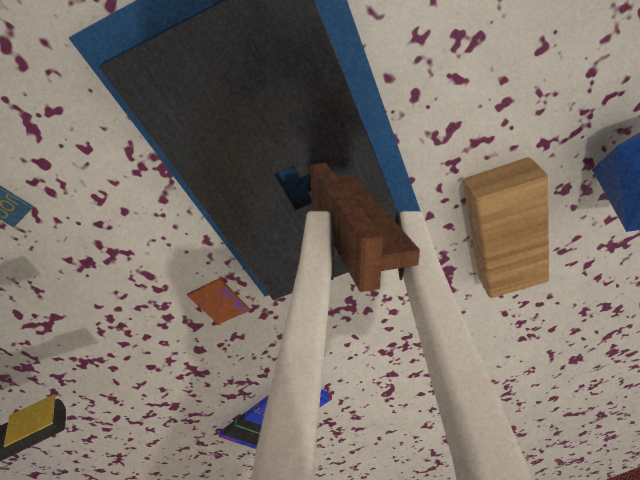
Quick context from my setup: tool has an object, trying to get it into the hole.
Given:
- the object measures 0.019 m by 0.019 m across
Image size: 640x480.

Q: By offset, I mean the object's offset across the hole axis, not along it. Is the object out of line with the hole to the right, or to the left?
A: right
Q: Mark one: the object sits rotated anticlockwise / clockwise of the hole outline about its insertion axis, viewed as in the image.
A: clockwise
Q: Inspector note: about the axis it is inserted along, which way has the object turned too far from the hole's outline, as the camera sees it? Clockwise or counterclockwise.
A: clockwise
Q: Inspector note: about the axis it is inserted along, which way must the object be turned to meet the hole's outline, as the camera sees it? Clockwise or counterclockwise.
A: counterclockwise
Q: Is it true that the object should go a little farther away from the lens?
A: Yes
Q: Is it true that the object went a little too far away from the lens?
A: No
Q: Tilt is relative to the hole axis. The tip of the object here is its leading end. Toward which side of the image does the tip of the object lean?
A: Left
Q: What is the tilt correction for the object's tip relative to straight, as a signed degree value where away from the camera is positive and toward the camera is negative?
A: -8°
